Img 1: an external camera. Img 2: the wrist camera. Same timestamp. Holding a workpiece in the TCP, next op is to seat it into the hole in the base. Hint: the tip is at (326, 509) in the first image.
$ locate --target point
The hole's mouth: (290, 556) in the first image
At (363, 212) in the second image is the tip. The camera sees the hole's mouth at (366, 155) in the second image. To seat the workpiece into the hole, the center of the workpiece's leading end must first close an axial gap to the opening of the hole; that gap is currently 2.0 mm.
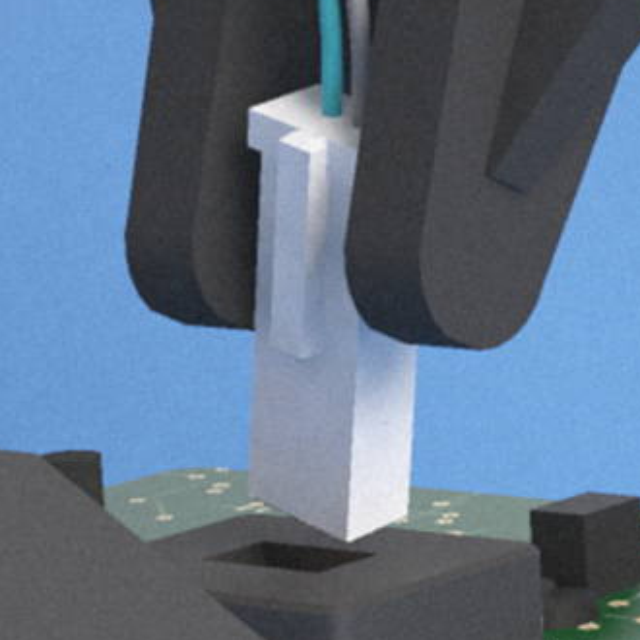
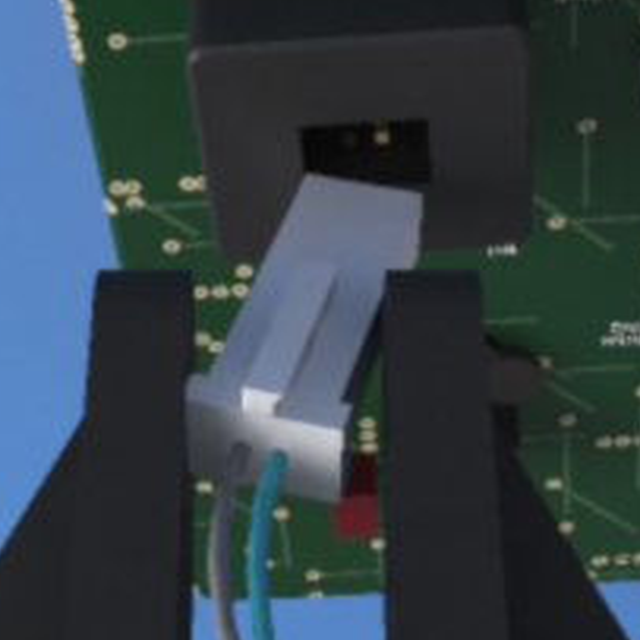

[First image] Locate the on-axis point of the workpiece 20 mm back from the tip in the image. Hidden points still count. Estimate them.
(344, 153)
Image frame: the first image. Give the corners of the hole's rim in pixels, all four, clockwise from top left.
(200, 559), (264, 540), (380, 553), (317, 573)
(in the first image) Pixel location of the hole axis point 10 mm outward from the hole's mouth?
(278, 365)
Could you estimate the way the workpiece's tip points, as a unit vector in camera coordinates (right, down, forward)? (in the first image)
[0.01, 0.91, 0.41]
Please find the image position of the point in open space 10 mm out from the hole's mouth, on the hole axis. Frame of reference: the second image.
(370, 275)
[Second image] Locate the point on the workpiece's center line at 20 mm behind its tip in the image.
(269, 428)
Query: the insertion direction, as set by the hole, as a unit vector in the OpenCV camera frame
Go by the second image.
[0.00, -0.70, 0.71]
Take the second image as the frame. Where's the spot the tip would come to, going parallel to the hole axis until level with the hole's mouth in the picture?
(363, 189)
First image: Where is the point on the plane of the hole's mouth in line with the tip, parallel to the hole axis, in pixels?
(329, 547)
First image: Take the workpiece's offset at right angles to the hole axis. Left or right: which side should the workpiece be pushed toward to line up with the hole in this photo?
left
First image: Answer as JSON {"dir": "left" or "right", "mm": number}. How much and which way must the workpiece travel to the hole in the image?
{"dir": "left", "mm": 2.0}
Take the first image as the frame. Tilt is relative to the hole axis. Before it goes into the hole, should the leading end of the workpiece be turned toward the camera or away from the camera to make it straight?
toward
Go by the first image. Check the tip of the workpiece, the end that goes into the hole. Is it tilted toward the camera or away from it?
Away from it
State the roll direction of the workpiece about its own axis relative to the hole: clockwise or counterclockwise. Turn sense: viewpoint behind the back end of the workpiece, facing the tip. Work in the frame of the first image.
clockwise
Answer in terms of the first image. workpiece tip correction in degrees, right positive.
5.5
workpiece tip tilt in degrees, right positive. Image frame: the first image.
-5.5
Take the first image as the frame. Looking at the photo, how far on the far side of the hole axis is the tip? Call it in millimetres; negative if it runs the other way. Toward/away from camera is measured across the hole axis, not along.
1.9
